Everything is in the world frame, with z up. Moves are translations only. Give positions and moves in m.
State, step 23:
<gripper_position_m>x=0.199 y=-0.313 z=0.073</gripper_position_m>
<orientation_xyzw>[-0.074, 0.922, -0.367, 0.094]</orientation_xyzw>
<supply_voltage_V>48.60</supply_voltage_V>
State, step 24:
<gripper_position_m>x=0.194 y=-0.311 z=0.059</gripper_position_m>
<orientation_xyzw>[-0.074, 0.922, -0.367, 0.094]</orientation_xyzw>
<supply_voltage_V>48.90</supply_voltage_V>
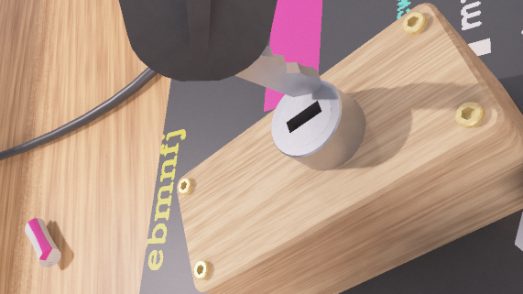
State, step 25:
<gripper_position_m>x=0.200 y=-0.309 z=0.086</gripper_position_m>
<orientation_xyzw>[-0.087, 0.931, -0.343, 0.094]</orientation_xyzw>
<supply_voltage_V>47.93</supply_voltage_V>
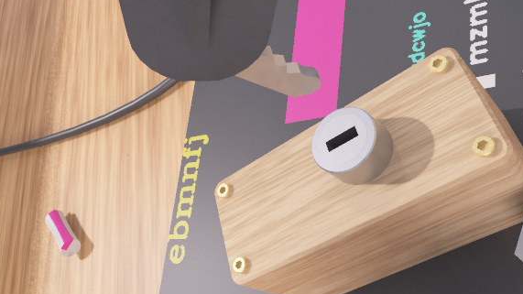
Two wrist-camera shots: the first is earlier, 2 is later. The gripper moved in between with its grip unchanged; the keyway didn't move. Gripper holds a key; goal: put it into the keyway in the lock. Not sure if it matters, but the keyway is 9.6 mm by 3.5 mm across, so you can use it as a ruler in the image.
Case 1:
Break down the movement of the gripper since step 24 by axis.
x=0.006 y=0.002 z=0.027
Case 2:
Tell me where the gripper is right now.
x=0.200 y=-0.309 z=0.086
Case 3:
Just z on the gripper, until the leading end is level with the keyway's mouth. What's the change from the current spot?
x=0.000 y=0.000 z=-0.027
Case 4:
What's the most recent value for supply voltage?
47.93 V
